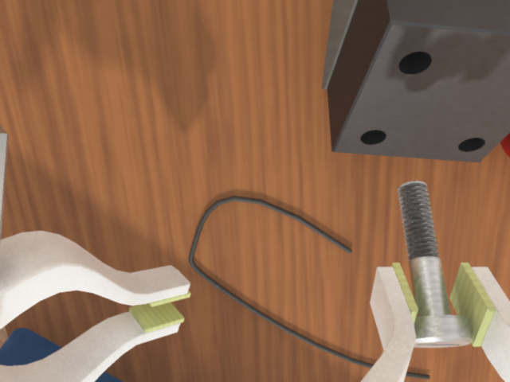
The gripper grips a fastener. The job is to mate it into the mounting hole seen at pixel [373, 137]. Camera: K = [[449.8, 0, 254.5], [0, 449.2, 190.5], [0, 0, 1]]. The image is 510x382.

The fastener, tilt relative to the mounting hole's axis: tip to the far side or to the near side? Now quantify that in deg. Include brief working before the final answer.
Tip at (412, 186)
30 mm back along its center line: (430, 297)
If it were straight, that would be at (430, 295)
The difference has a component of 2.2 px to the far side
At about 1.09 px/mm, that's 2.2 / 1.09 = 2.0 mm
Its back end leans asin(2.0 / 30) = 4° that way, so its tip points to the near side
=> 4° to the near side
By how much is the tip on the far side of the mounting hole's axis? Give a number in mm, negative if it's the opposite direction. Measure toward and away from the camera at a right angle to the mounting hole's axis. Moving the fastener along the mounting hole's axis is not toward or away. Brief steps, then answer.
Tip at (412, 186), mounting hole at (373, 137)
Gap along the axis ≈ 28.9 mm
Pushed straight in, it lands at (398, 103)
Its miss has a component of 28.7 px to the near side
Scale that way ≈ 1.85 px/mm
Offset = 28.7 / 1.85 = 15.5 mm
=> -15.5
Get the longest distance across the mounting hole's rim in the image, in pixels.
26
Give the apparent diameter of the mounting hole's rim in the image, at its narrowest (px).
14
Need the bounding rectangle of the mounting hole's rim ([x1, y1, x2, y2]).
[360, 129, 386, 144]
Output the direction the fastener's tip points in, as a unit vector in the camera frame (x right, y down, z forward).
[0.00, -0.91, 0.42]
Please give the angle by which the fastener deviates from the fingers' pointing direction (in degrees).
32
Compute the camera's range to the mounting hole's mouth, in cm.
15.8 cm
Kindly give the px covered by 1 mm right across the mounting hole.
3.1
